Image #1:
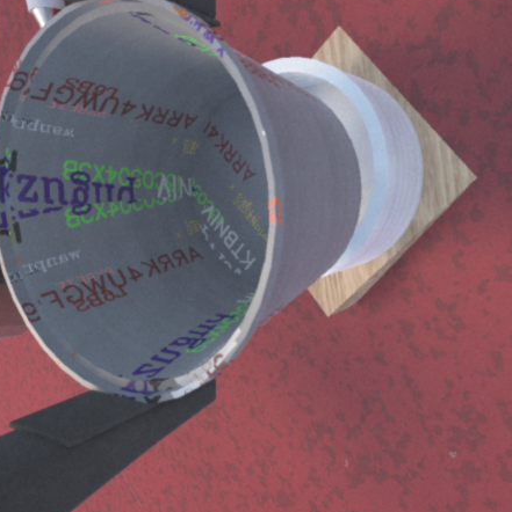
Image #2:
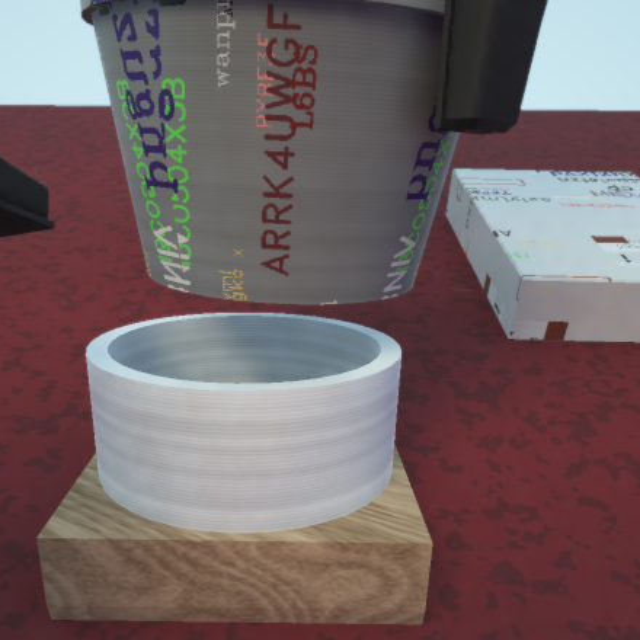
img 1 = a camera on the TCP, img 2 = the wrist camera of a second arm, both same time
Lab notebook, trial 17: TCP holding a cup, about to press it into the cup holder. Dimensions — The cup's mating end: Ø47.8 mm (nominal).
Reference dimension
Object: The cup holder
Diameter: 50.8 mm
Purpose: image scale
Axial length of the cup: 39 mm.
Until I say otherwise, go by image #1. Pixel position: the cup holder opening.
(285, 169)
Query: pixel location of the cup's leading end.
(269, 187)
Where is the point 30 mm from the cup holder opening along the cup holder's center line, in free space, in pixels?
(195, 165)
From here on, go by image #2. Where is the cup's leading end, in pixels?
(281, 274)
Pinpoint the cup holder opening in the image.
(246, 343)
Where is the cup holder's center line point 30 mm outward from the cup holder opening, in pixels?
(244, 171)
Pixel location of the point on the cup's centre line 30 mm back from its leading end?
(289, 88)
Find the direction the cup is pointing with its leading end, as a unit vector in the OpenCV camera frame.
[-0.05, 0.91, 0.41]
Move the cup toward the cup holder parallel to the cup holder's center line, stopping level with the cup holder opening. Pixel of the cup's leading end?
(280, 342)
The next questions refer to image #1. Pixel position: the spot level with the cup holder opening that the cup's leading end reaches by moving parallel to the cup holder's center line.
(301, 186)
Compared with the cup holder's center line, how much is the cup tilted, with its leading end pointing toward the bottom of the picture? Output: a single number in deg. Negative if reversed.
-2.8
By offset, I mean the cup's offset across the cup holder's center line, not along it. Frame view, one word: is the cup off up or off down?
down
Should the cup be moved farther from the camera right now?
Yes
